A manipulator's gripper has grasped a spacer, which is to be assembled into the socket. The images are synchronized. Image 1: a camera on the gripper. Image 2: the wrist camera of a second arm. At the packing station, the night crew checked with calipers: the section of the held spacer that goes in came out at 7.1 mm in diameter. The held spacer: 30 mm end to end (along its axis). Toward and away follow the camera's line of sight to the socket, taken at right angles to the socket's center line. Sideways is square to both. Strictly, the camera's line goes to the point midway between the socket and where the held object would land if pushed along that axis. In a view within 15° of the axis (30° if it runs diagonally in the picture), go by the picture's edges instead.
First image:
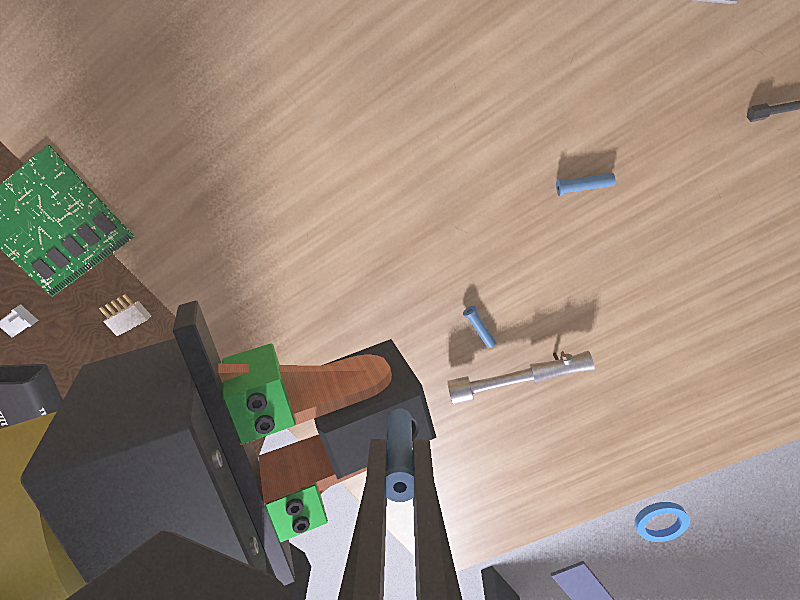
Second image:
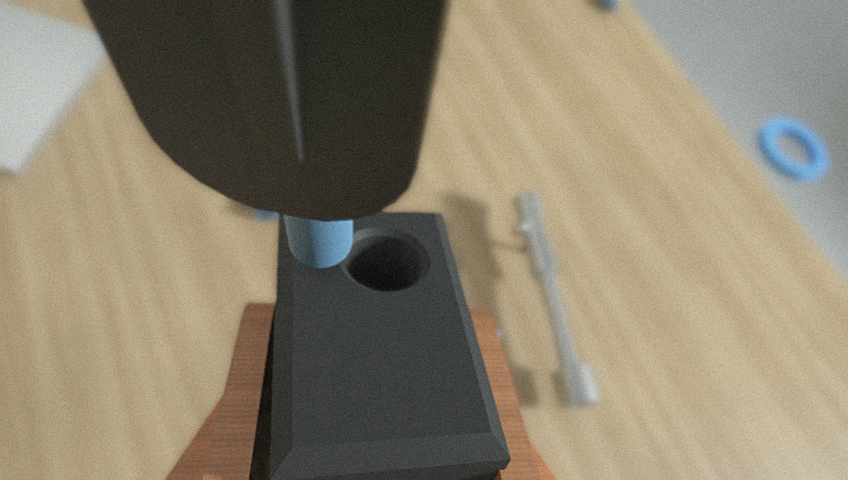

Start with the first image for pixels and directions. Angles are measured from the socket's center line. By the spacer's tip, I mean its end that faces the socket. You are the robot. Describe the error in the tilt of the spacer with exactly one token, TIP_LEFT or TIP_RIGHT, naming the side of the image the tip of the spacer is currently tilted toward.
TIP_RIGHT
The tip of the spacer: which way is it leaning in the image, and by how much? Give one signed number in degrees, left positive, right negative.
-16°
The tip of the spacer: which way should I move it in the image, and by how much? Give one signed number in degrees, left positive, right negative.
16°
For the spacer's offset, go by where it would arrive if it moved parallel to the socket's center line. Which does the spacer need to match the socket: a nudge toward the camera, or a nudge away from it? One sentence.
It needs a nudge away from the camera.
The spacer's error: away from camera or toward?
Toward the camera.
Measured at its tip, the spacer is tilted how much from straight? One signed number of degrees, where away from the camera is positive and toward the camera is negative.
+7°
